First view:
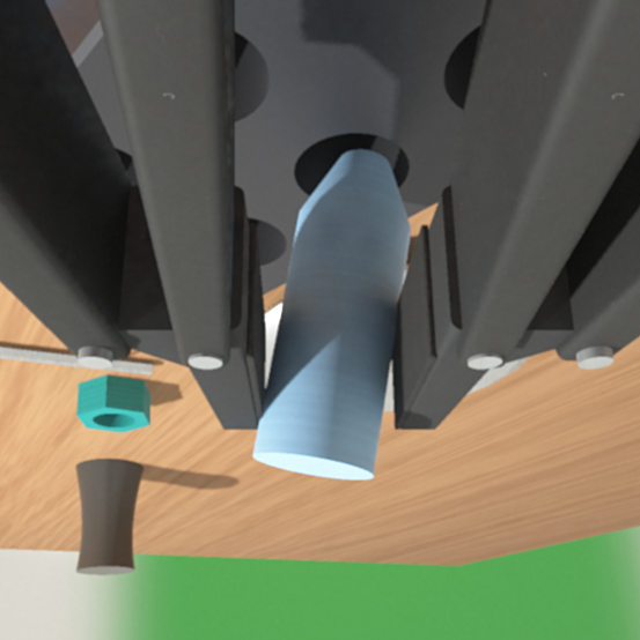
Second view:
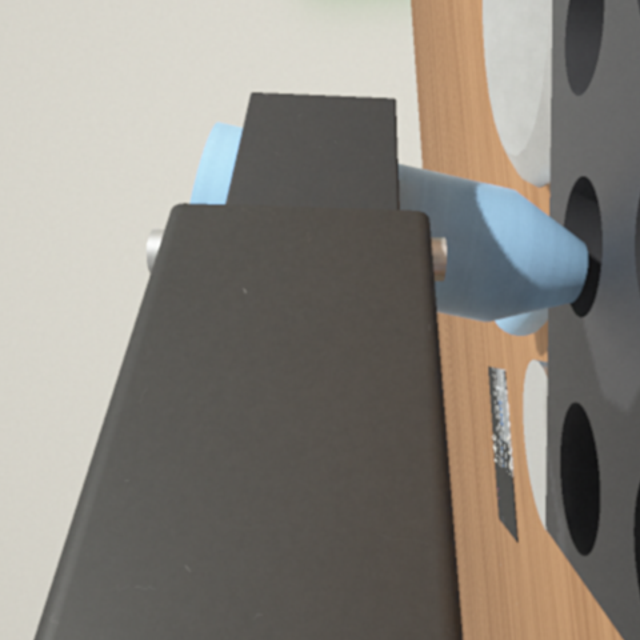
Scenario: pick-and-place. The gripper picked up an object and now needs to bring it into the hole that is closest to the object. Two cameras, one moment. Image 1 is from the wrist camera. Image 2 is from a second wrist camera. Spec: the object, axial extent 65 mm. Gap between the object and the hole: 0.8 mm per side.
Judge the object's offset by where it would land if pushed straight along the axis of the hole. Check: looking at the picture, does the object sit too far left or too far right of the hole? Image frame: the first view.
Too far right
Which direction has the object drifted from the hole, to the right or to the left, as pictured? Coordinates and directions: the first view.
It has drifted to the right.
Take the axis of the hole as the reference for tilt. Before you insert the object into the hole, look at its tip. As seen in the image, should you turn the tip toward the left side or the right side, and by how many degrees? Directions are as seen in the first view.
The left side, 10 degrees
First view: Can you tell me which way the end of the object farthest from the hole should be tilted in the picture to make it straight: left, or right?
Right
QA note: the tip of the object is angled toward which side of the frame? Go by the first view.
Right
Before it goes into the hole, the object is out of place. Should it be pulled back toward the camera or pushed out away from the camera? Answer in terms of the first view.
Pushed out
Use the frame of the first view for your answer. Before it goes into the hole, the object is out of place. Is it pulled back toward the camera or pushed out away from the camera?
Pulled back
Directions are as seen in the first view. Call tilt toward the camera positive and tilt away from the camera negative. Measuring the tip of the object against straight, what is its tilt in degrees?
+4°
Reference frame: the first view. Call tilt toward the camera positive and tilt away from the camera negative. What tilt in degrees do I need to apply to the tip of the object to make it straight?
-4°
